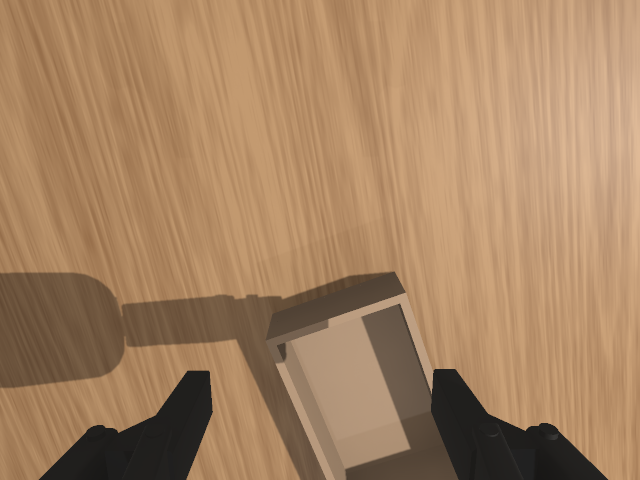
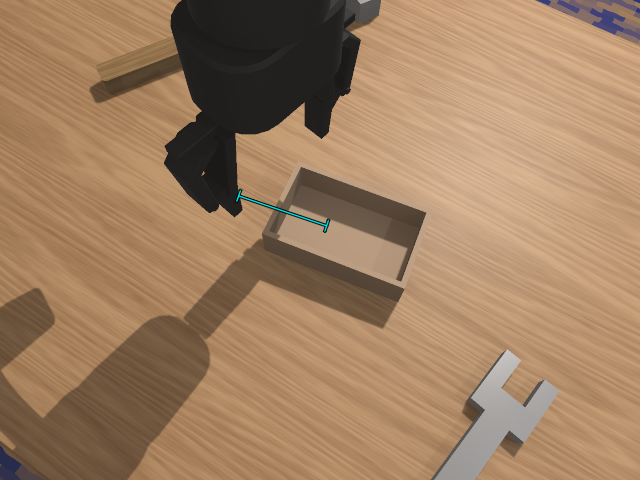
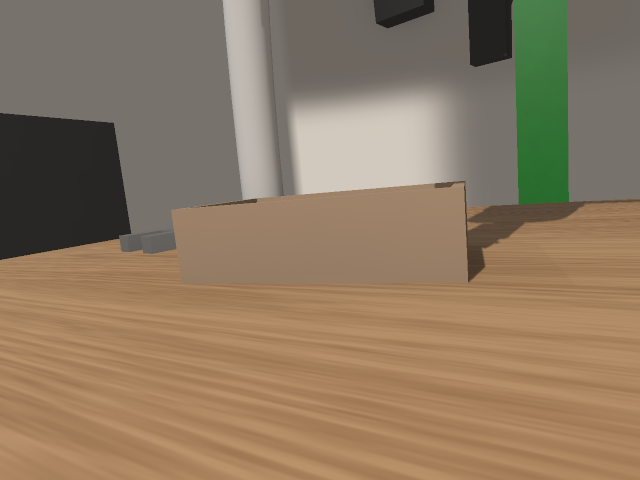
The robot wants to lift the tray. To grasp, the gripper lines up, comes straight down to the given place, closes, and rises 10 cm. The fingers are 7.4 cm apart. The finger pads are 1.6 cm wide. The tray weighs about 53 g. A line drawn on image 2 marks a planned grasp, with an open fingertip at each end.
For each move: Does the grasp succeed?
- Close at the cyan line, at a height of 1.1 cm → Yes
